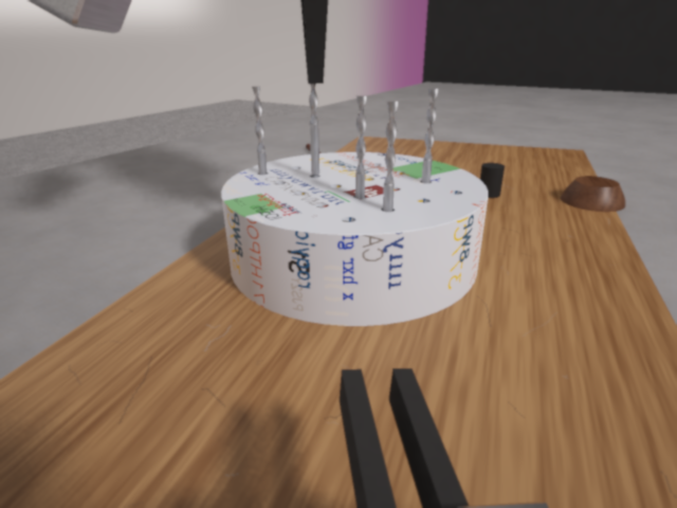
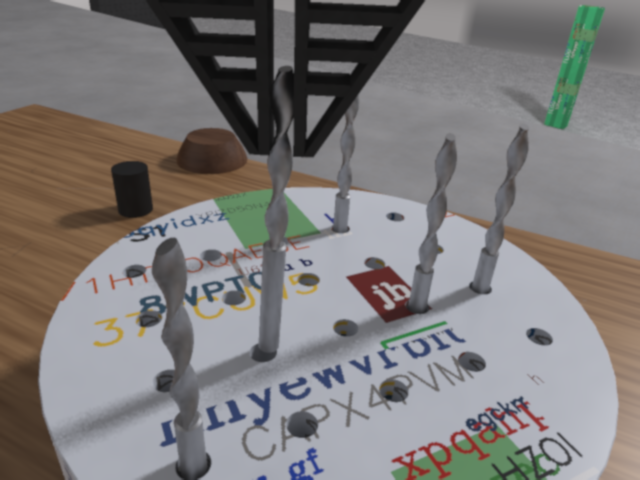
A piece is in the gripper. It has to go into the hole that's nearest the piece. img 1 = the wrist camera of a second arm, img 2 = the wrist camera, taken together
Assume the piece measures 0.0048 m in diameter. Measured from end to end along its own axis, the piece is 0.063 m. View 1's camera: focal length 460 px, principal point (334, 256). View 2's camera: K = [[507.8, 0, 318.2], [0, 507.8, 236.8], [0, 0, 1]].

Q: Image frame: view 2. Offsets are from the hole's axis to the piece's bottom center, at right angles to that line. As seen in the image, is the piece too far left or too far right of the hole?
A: Too far right

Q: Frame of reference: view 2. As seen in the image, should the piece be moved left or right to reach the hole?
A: Left

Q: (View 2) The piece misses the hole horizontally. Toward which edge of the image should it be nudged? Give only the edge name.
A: left

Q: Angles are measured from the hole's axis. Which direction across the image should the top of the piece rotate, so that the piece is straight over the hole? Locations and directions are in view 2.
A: Left

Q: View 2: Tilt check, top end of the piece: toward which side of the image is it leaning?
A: Right
